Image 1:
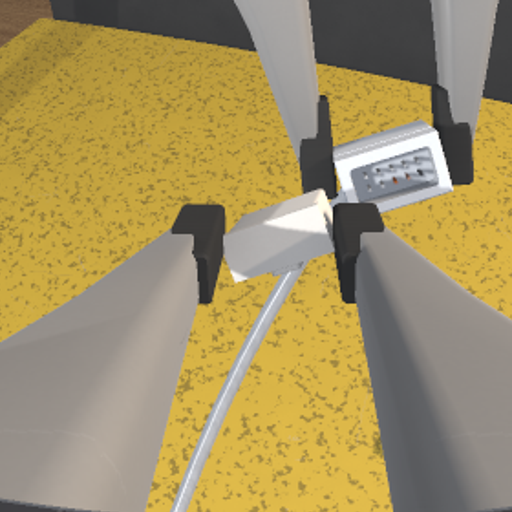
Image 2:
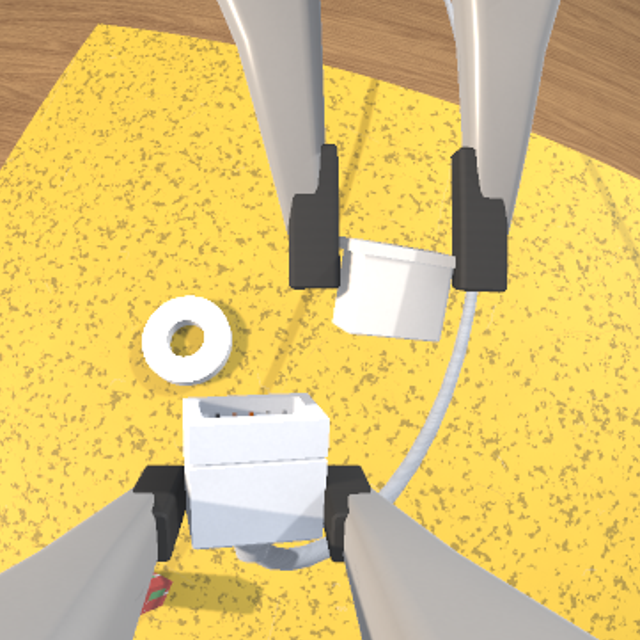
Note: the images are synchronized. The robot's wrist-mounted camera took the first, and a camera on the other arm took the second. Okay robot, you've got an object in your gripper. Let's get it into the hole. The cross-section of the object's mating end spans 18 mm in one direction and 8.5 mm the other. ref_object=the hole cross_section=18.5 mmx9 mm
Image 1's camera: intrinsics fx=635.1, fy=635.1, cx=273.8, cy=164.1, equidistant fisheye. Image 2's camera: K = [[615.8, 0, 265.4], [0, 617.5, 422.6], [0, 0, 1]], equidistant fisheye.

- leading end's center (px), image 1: (288, 221)
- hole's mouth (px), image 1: (394, 177)
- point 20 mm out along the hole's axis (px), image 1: (406, 198)
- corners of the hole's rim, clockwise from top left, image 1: (348, 170), (429, 145), (440, 184), (360, 208)
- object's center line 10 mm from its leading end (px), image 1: (280, 236)
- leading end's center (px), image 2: (386, 332)
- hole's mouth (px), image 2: (253, 406)
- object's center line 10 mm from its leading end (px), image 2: (395, 276)
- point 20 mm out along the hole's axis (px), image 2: (254, 291)
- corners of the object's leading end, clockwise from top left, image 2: (330, 323), (418, 331), (441, 343), (349, 334)
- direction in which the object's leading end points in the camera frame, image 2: [-0.13, 0.93, 0.34]
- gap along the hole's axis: 12.8 mm
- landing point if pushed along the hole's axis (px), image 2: (381, 401)
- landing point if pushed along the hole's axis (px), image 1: (291, 205)

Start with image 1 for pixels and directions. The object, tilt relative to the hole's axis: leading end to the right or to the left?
right

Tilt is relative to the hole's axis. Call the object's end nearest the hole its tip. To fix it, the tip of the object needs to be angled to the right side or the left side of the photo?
It needs to be angled to the left side.

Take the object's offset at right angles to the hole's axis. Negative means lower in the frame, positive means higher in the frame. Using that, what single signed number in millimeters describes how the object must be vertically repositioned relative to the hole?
+6.8 mm

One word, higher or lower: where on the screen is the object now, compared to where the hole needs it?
lower

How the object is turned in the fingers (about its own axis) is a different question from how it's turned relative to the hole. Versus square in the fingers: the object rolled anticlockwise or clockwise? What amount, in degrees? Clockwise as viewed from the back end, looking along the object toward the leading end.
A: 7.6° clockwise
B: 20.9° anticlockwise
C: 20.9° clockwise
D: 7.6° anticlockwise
B

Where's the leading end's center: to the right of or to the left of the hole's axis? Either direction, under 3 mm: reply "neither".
left

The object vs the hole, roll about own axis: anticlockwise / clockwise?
anticlockwise

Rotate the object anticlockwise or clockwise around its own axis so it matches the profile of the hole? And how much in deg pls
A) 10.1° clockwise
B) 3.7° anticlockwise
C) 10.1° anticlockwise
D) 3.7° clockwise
D

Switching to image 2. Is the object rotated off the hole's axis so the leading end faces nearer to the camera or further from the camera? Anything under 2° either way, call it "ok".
ok
